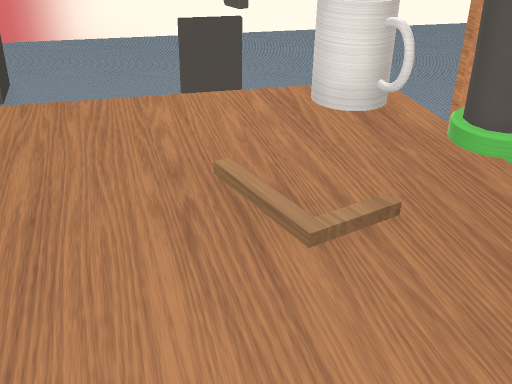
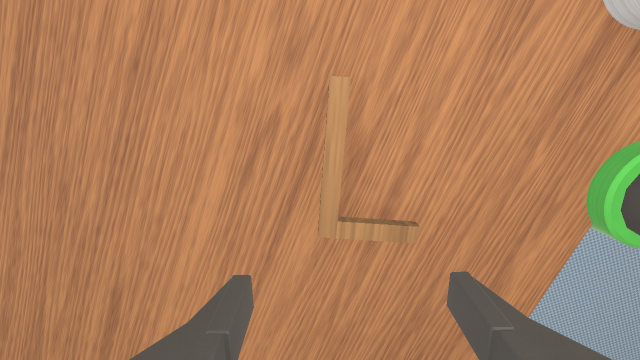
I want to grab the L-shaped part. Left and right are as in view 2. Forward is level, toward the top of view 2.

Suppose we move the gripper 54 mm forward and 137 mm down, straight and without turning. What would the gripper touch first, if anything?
Nothing
